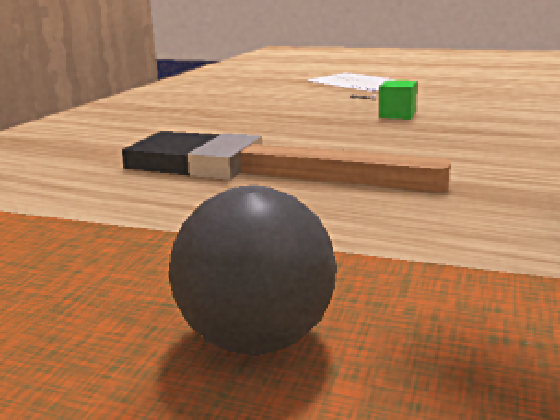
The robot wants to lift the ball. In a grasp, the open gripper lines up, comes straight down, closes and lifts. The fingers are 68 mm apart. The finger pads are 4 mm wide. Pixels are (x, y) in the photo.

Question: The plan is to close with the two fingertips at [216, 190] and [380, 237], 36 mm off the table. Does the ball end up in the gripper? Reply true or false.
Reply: false
